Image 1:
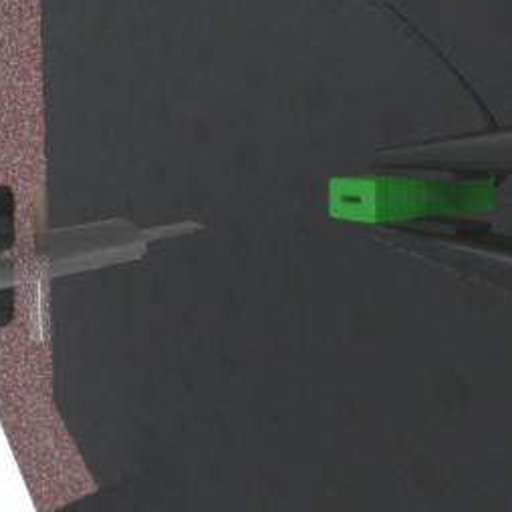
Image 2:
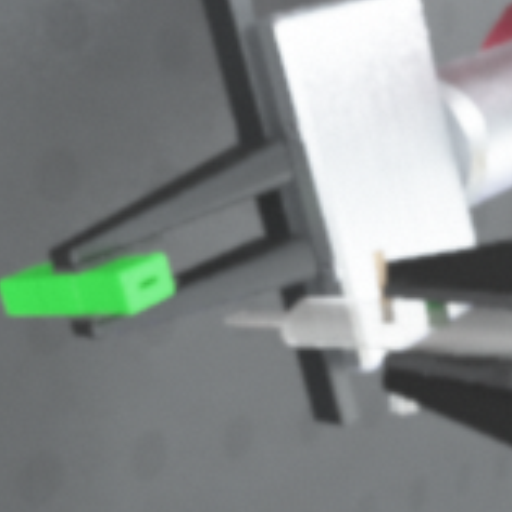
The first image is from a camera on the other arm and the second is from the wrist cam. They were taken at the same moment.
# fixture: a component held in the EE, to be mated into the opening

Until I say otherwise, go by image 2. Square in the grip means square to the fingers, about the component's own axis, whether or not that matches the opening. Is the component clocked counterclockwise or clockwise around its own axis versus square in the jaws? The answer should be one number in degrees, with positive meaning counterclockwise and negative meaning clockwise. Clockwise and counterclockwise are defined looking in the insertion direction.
15
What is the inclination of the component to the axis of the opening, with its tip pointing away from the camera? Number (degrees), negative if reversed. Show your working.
Tip at (233, 317)
30 mm back along its center line: (400, 324)
If it were straight, that would be at (391, 315)
The difference has a component of 9.2 px farther from the camera
At about 4.04 px/mm, that's 9.2 / 4.04 = 2.3 mm
Its tail end leans asin(2.3 / 30) = 4° that way, so its tip points closer to the camera
Answer: -4
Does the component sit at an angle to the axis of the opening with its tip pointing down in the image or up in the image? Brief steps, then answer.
Tip at (233, 317)
30 mm back along its center line: (400, 324)
If it were straight, that would be at (391, 315)
The difference has a component of 9.4 px down in the image
At about 7.17 px/mm, that's 9.4 / 7.17 = 1.3 mm
Its tail end leans asin(1.3 / 30) = 2° that way, so its tip points up in the image
Answer: up
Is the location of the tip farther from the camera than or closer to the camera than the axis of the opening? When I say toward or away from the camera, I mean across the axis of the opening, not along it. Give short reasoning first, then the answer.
Image 2: tip at (233, 317), opening at (148, 282)
Image 1: tip at (196, 225), opening at (350, 199)
Let g be the gap along the axis, d the offset away from image 2's camera, and s the offset downward in image 2
s ≈ 6.7 mm
In image 2 it looks 13.3 mm out along the axis: 0.67 g + 0.74 d - 0.02 s = 13.3
In image 1 it looks 27.7 mm out along the axis: 0.69 g - 0.65 d + 0.33 s = 27.7
Solving: g = 29.2 mm, d = -8.3 mm
Answer: closer
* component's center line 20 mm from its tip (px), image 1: (93, 244)
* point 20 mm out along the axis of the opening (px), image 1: (271, 206)
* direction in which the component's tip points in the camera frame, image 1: [0.77, -0.07, 0.63]
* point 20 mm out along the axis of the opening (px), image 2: (224, 278)
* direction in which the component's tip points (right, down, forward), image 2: [-0.74, 0.03, 0.67]
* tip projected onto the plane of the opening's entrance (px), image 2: (116, 319)
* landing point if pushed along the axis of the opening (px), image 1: (315, 213)
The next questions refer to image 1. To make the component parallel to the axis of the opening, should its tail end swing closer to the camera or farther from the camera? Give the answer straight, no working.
farther
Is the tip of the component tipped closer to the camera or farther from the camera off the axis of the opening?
farther
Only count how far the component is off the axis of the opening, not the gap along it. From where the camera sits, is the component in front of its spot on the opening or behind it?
behind
